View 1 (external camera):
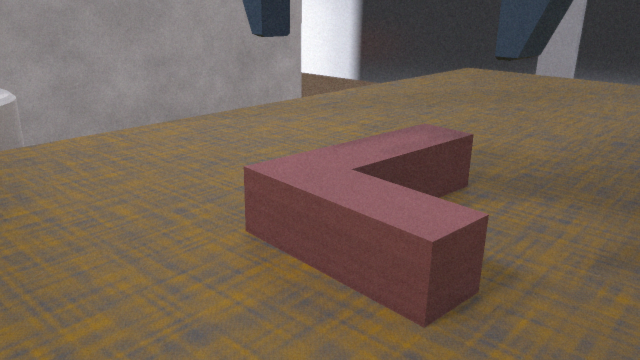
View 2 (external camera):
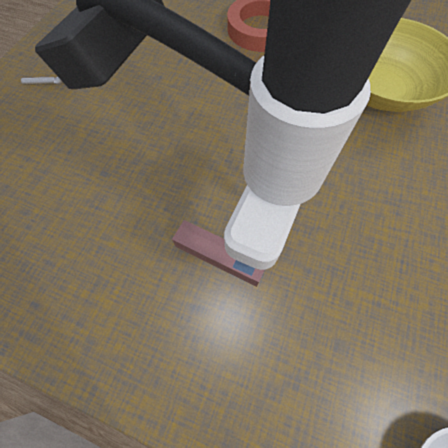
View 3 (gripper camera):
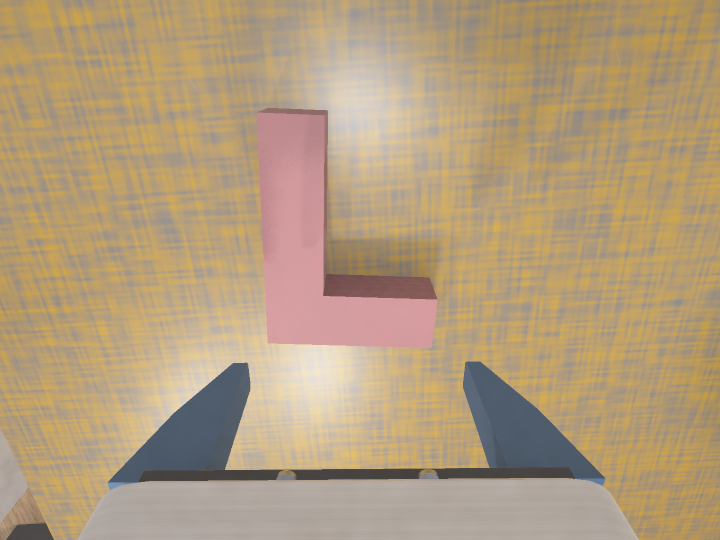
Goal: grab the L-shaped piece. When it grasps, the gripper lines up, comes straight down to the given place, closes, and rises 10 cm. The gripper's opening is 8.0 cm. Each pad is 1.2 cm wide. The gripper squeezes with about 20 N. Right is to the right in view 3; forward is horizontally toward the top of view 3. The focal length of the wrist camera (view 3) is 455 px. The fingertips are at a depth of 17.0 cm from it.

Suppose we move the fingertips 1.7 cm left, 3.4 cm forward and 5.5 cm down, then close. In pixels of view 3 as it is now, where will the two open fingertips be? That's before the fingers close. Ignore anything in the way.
(230, 239) and (406, 238)

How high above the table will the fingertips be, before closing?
1.1 cm

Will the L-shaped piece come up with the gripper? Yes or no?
Yes

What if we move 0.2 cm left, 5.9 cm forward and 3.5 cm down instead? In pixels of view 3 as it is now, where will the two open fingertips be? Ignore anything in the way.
(247, 195) and (451, 194)

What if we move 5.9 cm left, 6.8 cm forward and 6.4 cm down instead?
(130, 158) and (312, 158)

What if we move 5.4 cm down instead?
(273, 306) and (439, 305)

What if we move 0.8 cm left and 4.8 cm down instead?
(255, 312) and (425, 311)

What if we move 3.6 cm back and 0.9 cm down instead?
(262, 430) and (451, 429)

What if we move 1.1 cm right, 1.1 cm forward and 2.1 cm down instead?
(284, 320) and (481, 319)
